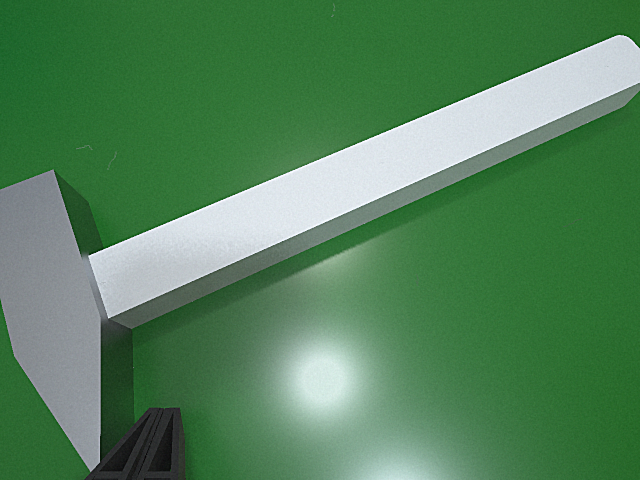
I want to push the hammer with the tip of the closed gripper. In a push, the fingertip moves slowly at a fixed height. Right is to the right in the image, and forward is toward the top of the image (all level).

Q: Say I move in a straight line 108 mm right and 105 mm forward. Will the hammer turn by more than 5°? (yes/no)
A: yes

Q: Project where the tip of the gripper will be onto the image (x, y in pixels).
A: (506, 102)
